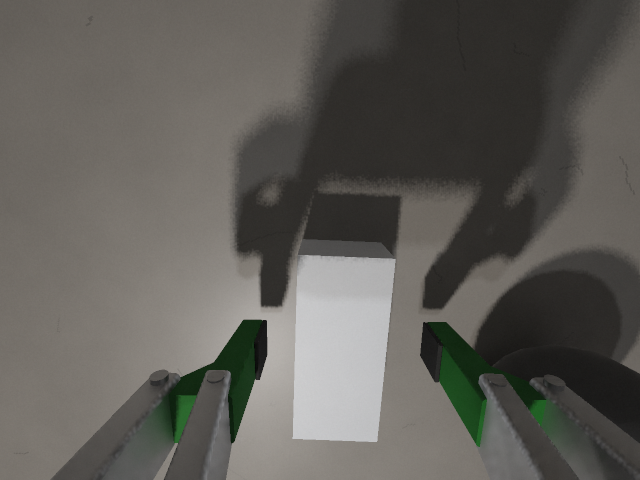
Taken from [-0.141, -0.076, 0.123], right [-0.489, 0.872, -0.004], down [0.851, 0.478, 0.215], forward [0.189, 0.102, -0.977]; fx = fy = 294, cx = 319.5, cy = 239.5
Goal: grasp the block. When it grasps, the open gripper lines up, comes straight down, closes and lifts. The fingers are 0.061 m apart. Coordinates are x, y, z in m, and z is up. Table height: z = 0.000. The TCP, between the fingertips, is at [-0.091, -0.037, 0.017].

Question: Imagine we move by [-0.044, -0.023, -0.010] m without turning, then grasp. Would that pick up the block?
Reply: No.

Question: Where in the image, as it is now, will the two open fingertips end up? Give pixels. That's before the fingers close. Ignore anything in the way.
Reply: [270, 209] and [425, 210]

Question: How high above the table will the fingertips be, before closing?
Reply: 0.008 m
